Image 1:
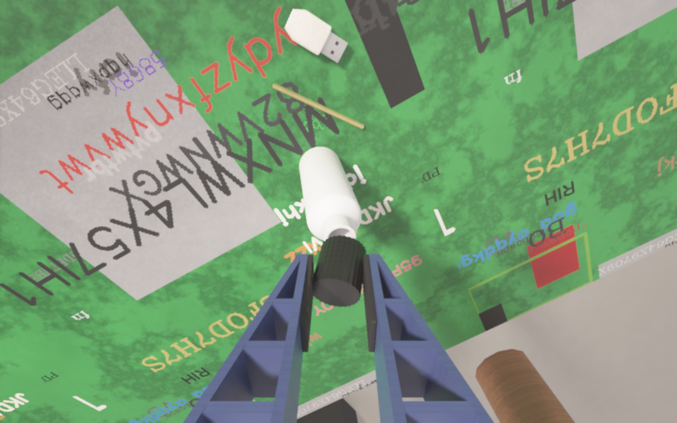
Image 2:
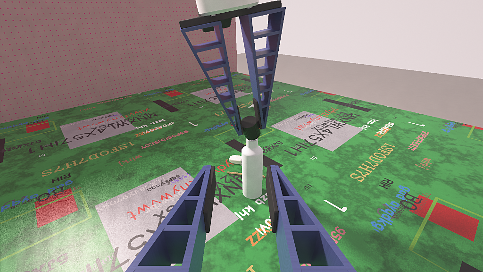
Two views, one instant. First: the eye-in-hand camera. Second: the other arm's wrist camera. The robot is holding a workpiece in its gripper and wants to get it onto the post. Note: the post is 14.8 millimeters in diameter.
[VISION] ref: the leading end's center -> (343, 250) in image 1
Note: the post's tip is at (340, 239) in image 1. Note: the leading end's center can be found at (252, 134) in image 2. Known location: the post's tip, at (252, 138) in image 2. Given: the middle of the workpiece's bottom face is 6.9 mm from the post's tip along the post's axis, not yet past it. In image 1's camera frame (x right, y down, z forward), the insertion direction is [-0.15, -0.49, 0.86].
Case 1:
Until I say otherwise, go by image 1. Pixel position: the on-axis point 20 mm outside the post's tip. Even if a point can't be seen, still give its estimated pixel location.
(348, 266)

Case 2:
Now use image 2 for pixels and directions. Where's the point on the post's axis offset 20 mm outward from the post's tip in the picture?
(252, 124)

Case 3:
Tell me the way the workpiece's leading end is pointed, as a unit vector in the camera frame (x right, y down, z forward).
[0.27, 0.65, 0.71]

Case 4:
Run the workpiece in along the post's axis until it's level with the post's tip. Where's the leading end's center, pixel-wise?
(252, 139)

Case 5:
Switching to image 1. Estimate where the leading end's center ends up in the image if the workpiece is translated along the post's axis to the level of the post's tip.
(341, 241)

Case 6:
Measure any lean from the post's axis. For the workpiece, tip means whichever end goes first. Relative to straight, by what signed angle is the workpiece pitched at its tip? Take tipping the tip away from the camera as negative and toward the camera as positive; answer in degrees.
+10°

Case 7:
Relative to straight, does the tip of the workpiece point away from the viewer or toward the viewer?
toward

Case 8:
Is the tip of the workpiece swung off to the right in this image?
Yes.
